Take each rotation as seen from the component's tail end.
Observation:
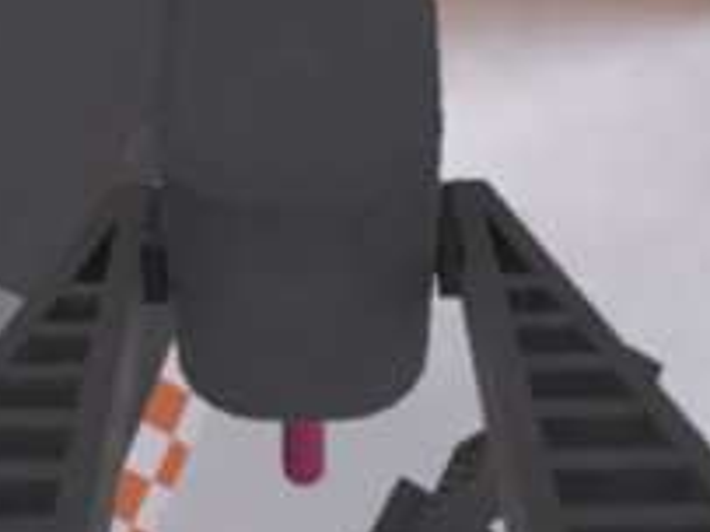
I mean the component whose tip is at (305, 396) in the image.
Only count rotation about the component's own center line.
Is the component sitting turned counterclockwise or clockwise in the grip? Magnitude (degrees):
Clockwise, 1°
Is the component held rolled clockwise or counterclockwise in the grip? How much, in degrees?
Clockwise, 1°
